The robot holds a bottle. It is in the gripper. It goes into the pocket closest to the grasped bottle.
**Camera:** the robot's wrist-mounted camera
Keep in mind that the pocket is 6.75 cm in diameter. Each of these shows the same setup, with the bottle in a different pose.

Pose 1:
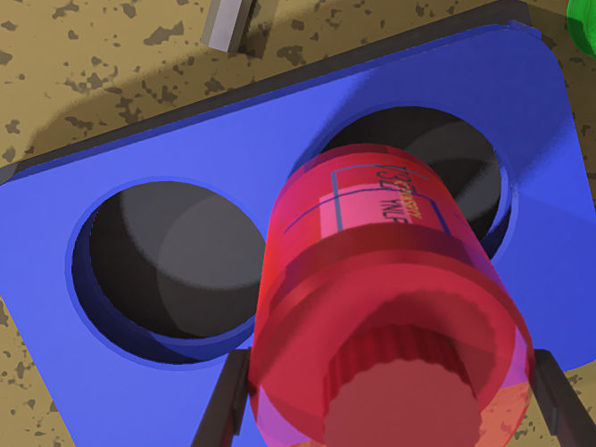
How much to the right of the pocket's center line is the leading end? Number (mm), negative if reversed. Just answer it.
-15

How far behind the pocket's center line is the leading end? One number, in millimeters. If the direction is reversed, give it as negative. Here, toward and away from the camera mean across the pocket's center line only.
4

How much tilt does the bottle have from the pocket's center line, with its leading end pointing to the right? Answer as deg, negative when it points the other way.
-4

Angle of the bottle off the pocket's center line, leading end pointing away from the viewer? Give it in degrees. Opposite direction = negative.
-1

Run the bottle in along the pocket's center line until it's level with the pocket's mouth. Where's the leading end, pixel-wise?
(362, 224)

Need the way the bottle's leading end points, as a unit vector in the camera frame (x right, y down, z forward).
[-0.06, -0.25, 0.96]

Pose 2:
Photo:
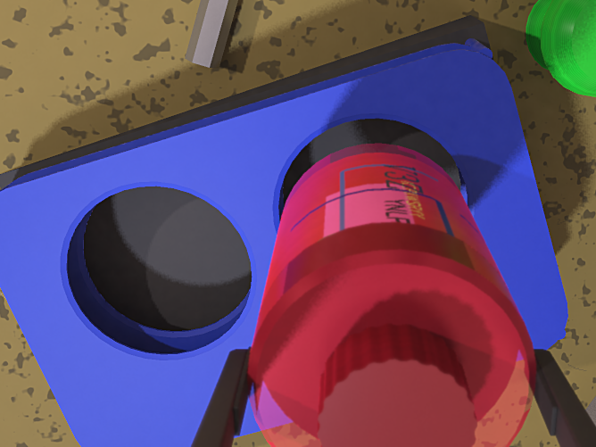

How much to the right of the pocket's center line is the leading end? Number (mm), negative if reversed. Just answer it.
0

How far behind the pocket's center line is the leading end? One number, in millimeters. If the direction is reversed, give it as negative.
-3

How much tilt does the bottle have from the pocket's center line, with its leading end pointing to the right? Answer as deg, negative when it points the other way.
-1

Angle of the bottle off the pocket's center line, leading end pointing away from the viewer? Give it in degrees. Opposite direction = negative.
0

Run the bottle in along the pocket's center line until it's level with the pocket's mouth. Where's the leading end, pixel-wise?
(372, 203)

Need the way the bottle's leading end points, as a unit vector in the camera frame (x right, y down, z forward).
[-0.01, -0.25, 0.97]

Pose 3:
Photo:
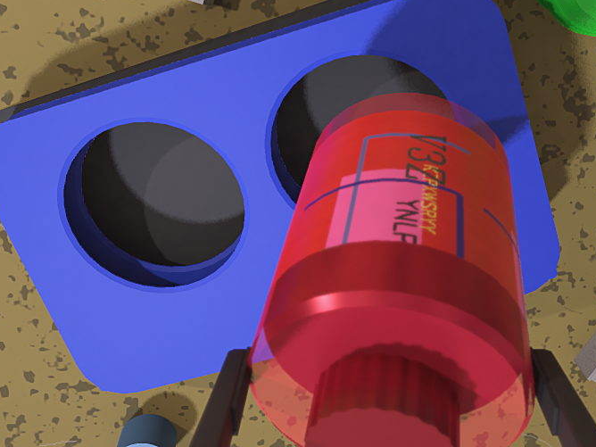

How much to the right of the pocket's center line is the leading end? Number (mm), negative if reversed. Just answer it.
14

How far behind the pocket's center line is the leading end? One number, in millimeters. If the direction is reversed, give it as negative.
-3

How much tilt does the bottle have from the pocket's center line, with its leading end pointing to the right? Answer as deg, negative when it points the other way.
7

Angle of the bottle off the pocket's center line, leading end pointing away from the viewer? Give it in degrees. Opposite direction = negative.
-14

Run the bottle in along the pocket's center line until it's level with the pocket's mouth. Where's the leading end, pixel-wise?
(403, 138)

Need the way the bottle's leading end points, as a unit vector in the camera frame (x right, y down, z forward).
[0.13, -0.53, 0.83]

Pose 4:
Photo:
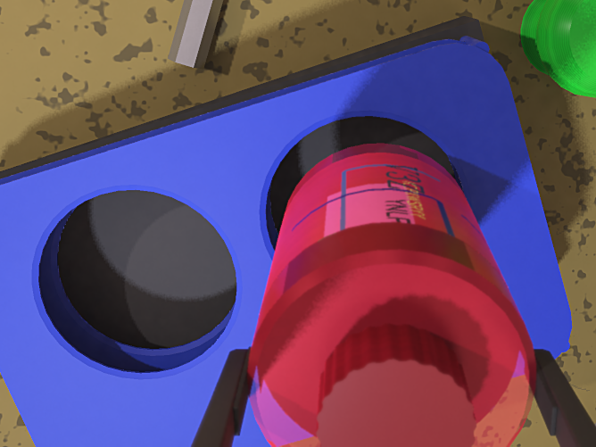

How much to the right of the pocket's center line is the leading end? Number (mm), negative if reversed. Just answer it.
3

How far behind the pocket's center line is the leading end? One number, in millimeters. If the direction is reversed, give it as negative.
2

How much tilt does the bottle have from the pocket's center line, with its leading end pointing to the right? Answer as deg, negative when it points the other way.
1

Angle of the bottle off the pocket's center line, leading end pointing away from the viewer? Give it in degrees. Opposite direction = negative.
-3

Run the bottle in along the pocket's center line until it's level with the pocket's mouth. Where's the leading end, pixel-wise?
(374, 218)

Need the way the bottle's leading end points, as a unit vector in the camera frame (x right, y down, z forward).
[0.00, -0.25, 0.97]

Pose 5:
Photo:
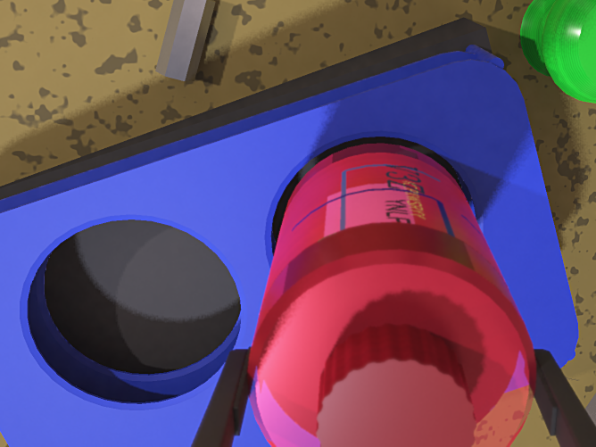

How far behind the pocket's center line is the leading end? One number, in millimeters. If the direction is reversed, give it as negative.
-3

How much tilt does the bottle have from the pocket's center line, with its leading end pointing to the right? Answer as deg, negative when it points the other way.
5

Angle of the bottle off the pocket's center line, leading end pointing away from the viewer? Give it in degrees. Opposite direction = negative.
3

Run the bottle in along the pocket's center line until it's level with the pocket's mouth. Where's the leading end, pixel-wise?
(375, 227)

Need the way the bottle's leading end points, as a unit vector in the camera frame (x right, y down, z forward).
[0.00, -0.25, 0.97]

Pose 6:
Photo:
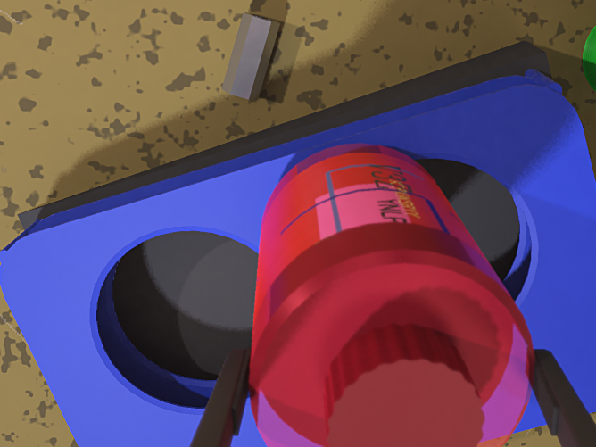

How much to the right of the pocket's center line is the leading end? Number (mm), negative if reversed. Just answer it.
-22

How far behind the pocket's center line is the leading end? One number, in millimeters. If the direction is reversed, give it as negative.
-14

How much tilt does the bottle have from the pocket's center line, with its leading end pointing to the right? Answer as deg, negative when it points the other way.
-6

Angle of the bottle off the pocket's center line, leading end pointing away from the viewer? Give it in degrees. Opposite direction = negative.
-1

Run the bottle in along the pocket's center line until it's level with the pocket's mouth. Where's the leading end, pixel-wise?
(355, 226)

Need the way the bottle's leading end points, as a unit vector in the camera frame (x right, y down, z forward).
[-0.10, -0.25, 0.96]

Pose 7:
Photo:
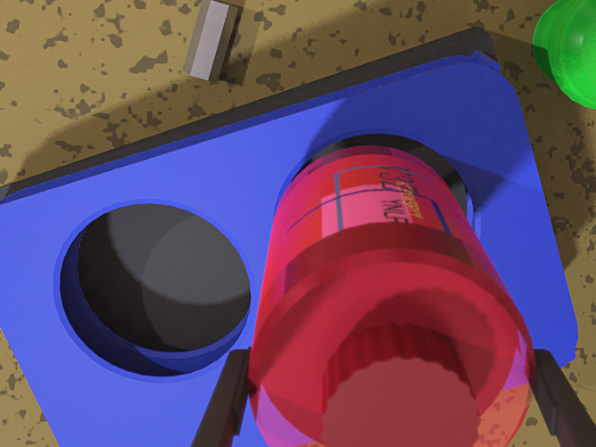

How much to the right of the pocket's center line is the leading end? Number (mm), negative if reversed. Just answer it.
-3

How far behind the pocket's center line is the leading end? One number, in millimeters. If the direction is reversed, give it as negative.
-5

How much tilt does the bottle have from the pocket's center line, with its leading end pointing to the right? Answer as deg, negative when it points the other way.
-3

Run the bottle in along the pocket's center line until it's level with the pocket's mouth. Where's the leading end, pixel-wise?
(365, 215)

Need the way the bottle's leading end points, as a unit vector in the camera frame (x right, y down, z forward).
[-0.05, -0.24, 0.97]

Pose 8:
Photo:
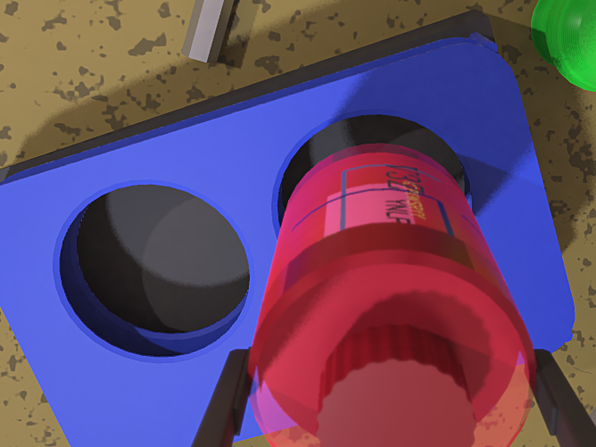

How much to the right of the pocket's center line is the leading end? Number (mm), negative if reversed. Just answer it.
0

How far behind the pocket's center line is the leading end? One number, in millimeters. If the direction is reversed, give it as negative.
0

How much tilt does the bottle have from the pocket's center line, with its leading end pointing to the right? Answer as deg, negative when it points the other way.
0

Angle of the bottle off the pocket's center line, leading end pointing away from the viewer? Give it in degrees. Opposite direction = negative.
0

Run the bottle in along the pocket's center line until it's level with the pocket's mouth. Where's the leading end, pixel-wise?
(374, 209)

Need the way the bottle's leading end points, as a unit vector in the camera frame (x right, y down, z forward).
[0.00, -0.25, 0.97]
